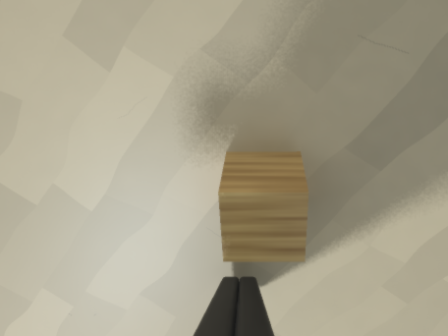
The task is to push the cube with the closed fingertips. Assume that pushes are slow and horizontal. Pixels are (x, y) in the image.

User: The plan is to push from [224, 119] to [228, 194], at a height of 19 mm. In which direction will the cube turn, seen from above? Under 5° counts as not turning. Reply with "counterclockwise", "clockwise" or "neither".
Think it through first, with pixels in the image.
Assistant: In the image, it goes mostly down.
The center of mass is at [263, 204]. Projected to the push's height, it's at [263, 214].
The push's line passes left of the center of mass.
Pushing down, left of the center of mass, turns it counterclockwise.
Answer: counterclockwise
